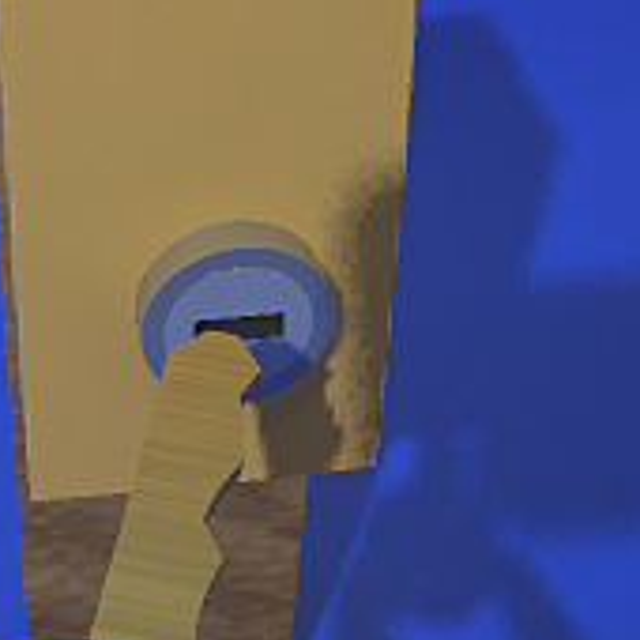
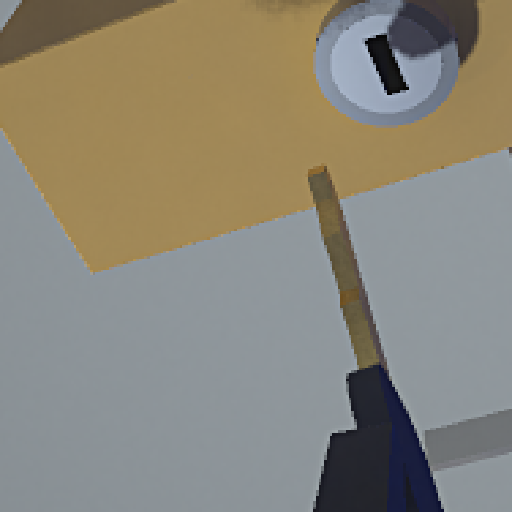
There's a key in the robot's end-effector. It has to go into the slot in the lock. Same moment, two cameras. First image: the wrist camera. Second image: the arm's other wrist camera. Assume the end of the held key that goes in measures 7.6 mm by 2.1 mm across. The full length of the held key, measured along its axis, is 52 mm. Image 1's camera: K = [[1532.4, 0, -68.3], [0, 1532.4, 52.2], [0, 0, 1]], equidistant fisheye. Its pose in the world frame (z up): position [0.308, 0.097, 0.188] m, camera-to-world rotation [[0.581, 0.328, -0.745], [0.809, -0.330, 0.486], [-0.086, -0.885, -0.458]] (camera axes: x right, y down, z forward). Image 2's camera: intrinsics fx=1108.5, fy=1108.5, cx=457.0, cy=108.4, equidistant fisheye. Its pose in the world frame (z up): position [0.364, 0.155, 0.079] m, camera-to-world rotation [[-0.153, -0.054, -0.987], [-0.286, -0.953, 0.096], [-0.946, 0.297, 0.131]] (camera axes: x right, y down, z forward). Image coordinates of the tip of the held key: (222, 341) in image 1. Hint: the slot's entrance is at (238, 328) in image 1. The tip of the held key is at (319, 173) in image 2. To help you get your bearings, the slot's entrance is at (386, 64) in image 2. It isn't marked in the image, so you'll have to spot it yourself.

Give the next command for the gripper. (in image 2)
Tilt the key's tail end 15.5° left and 13.5° toward the camera, pivoting on its tip. Turn it 4.9° counterclockwise, as seen from its tail end. Shift the key 6.9 mm right and 7.6 mm toward the camera. Then slide it straight in.

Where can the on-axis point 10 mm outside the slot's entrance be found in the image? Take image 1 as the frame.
(258, 400)

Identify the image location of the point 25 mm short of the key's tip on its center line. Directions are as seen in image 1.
(158, 603)

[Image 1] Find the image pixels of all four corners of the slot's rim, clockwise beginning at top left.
(193, 321), (284, 312), (283, 336), (192, 345)

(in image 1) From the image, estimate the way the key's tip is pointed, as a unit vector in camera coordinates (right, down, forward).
[0.30, -0.58, 0.76]

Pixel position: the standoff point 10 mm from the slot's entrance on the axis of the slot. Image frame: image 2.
(384, 106)

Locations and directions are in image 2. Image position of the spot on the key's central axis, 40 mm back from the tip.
(406, 481)

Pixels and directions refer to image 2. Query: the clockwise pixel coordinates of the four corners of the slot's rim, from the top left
(363, 39), (384, 32), (408, 89), (387, 95)

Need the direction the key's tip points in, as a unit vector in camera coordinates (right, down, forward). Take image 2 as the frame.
[-0.28, -0.69, 0.67]

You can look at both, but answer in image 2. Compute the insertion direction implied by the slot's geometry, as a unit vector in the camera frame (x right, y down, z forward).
[-0.04, -0.51, 0.86]

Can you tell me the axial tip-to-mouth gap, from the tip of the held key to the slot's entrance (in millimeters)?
13.4 mm

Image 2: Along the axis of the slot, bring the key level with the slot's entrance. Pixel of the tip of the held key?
(326, 113)

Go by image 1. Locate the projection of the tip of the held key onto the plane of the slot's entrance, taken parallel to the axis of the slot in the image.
(196, 245)
